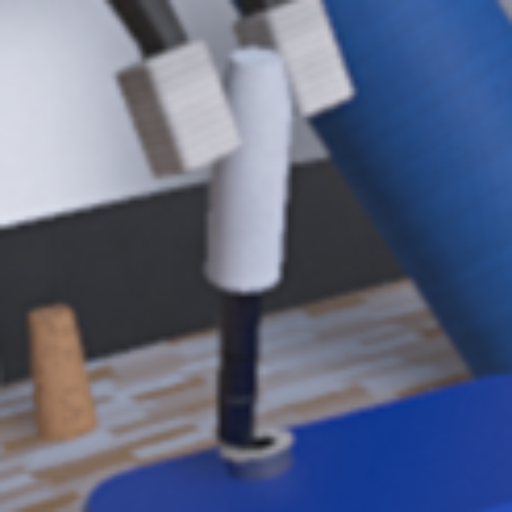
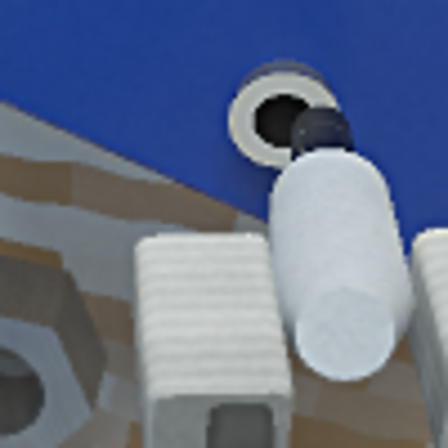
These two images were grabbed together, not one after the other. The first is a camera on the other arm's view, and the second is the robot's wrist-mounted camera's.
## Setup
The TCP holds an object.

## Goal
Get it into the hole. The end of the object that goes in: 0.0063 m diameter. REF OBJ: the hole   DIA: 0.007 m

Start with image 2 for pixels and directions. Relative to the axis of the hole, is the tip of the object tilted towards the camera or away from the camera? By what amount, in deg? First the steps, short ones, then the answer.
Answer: If it were straight, the object would be seen about 32° from end-on
It's seen about 13° from end-on
Its rear end leans 32 - 13 = 19° towards the camera, so its tip points away from the camera
So: 19° away
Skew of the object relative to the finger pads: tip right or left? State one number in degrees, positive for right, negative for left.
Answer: 8
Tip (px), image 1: (235, 441)
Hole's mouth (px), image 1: (255, 444)
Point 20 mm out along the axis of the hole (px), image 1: (233, 326)
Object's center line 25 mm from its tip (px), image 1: (241, 302)
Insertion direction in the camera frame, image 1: [0.11, 0.90, 0.42]
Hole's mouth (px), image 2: (284, 121)
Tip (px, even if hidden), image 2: (320, 132)
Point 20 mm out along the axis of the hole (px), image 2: (284, 225)
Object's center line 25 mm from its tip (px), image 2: (327, 192)
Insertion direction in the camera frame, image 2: [0.13, -0.55, 0.82]
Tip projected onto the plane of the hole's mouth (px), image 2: (320, 122)
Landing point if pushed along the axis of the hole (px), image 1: (237, 453)
